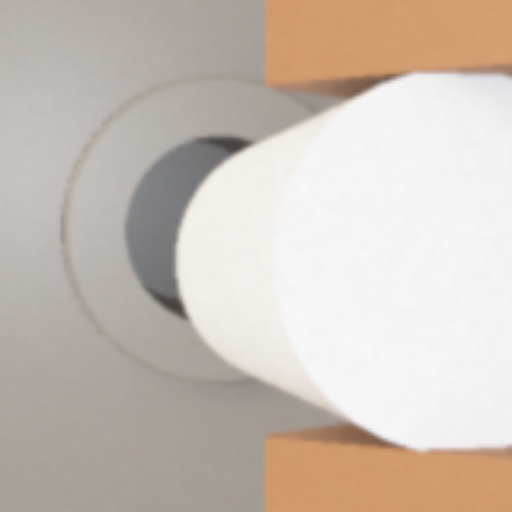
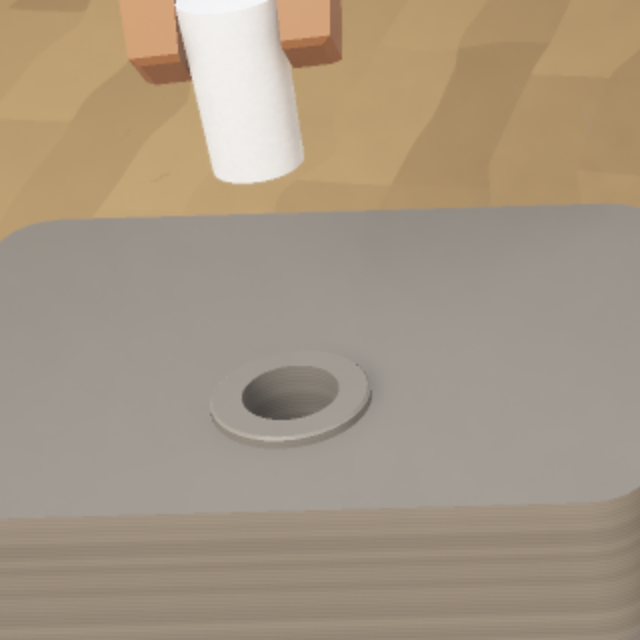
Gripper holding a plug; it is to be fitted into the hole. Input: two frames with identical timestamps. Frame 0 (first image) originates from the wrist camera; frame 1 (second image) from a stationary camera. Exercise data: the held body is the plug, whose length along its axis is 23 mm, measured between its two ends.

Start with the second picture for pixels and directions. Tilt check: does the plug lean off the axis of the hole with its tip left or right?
Right
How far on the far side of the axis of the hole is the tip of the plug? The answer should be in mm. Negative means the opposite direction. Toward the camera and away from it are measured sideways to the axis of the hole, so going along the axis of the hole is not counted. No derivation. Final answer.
-0.5
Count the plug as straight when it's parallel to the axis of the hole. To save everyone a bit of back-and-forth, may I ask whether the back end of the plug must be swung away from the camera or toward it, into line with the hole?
Toward
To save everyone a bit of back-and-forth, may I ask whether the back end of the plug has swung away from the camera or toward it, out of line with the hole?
Away
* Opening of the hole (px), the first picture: x=221, y=231
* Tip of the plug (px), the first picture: x=297, y=261
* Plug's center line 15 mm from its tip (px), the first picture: x=389, y=261
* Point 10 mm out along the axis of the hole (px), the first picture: x=239, y=237
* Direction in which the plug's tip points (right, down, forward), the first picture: [-0.26, 0.00, 0.97]
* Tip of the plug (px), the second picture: x=258, y=163
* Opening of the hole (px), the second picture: x=290, y=392
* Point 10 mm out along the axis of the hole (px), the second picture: x=282, y=330
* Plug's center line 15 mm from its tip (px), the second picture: x=238, y=56
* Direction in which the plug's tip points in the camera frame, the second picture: [0.10, 0.90, 0.41]
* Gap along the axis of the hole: 35.9 mm
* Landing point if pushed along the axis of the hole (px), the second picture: x=290, y=394
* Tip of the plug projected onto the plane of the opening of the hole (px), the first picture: x=214, y=231
